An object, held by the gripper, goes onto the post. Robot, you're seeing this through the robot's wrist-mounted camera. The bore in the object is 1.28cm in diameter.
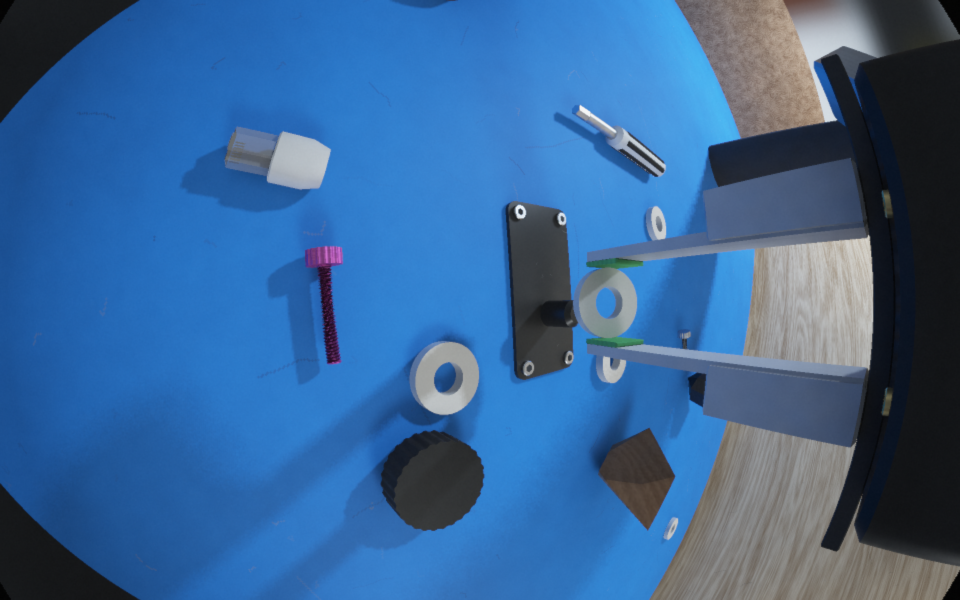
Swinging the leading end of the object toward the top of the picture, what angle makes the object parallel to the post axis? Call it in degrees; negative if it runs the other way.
-1

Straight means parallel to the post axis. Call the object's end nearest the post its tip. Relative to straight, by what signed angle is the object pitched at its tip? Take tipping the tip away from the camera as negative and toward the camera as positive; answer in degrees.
-25°

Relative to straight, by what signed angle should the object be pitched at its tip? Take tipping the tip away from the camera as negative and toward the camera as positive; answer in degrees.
+25°

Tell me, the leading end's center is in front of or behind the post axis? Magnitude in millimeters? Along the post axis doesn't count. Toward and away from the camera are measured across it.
2 mm in front

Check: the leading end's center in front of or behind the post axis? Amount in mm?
2 mm in front
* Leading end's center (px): x=602, y=302
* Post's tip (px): x=576, y=313
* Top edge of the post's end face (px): x=576, y=304
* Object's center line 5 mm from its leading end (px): x=609, y=302
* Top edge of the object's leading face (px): x=602, y=268
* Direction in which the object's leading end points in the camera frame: [-0.18, 0.00, 0.98]
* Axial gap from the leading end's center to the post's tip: 15 mm
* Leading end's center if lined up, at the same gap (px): x=605, y=314
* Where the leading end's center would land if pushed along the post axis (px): x=573, y=303
